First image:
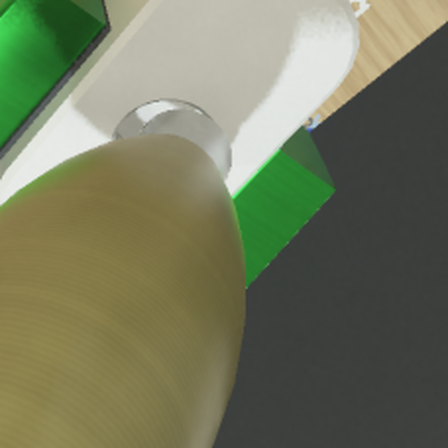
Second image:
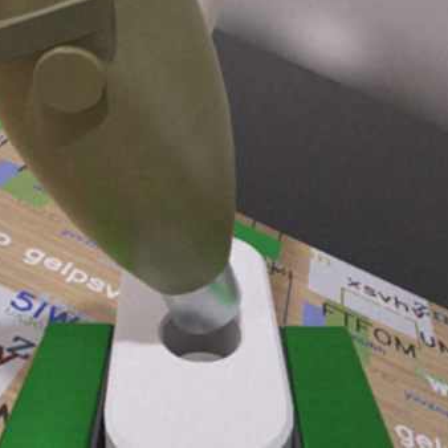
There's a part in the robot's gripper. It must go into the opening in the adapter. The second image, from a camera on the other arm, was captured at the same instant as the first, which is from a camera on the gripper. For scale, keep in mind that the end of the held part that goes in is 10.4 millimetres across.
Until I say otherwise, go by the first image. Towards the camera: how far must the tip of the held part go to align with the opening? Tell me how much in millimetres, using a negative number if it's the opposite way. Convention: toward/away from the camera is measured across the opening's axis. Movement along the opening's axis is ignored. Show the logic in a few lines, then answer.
The first image: tip at [185, 152], opening at [165, 147]
The second image: tip at [207, 304], opening at [201, 330]
Let g be the gap along the axis, d the offset away from the first image's camera, and s the offset to the right in the first image
s ≈ 2.0 mm
In the first image it looks 0.9 mm out along the axis: 0.53 g + 0.85 d - 0.01 s = 0.9
In the second image it looks 3.5 mm out along the axis: 0.77 g - 0.4 d + 0.5 s = 3.5
Solving: g = 2.9 mm, d = -0.7 mm
Answer: -0.7
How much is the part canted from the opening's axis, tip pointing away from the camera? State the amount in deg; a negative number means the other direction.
10
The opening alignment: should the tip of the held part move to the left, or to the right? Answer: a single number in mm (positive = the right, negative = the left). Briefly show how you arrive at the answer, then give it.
Tip at [185, 152], opening at [165, 147]
Gap along the axis ≈ 2.9 mm
Pushed straight in, it lands at [182, 138]
Its miss has a component of 18.4 px to the right
Scale that way ≈ 9.23 px/mm
Offset = 18.4 / 9.23 = 2.0 mm
Answer: -2.0
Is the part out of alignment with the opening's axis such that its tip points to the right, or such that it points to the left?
Right
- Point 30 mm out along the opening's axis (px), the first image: [197, 323]
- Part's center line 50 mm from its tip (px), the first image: [29, 437]
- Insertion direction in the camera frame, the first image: [-0.02, -0.55, 0.84]
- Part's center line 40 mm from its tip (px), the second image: [99, 60]
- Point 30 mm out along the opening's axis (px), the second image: [206, 132]
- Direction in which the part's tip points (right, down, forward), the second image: [0.31, 0.83, 0.47]
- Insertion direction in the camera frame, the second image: [-0.02, 0.93, 0.37]
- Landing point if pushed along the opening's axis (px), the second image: [206, 321]
